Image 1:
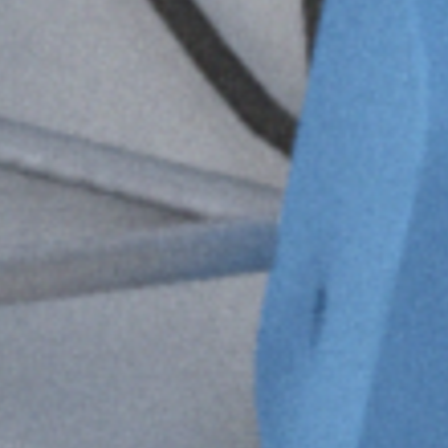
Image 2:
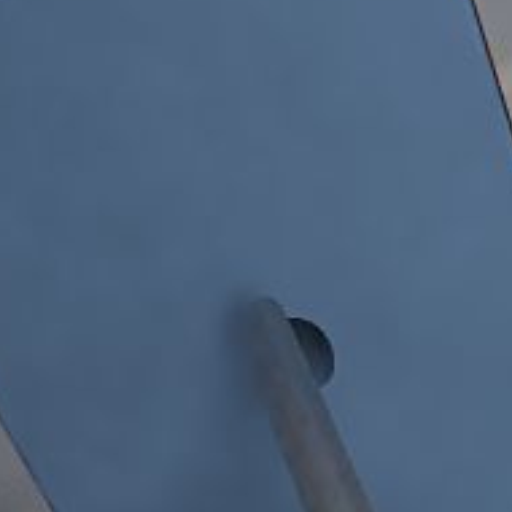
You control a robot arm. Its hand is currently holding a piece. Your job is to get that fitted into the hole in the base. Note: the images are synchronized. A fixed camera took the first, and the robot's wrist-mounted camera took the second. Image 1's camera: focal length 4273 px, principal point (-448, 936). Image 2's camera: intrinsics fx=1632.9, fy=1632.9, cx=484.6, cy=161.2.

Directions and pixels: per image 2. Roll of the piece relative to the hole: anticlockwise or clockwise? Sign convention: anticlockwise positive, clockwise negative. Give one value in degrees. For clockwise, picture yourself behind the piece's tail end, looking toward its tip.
-15
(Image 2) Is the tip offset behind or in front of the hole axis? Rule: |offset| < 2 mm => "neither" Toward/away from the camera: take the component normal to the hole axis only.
In front
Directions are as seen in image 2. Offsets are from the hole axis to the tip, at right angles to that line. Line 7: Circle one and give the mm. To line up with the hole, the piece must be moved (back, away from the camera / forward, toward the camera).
Back, away from the camera, 10 mm
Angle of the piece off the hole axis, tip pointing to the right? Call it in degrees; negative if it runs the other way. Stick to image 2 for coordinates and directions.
-11
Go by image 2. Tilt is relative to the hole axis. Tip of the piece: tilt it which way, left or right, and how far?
11° to the right
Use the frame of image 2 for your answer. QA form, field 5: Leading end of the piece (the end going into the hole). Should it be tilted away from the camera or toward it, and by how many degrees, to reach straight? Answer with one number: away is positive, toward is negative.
2°
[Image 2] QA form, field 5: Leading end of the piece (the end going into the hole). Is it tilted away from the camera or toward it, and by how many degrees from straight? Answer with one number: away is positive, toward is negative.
-2°
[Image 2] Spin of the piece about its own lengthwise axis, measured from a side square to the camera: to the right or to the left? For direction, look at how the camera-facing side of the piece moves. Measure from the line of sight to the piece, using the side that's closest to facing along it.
Right
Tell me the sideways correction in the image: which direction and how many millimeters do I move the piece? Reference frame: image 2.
Right, 4 mm
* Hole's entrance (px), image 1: (318, 318)
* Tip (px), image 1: (270, 242)
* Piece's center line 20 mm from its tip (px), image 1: (119, 261)
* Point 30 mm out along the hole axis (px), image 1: (88, 306)
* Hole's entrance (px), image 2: (302, 354)
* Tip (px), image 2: (263, 332)
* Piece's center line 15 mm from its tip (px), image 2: (298, 416)
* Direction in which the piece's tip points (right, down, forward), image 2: [-0.35, -0.51, 0.78]
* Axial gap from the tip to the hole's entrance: 8 mm
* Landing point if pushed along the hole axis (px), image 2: (260, 291)
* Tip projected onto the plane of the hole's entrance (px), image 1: (331, 245)
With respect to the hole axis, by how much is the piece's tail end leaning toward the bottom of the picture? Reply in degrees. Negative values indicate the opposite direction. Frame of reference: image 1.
10
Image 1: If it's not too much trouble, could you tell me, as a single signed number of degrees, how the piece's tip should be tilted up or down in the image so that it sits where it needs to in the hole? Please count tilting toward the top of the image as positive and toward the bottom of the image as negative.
-10°
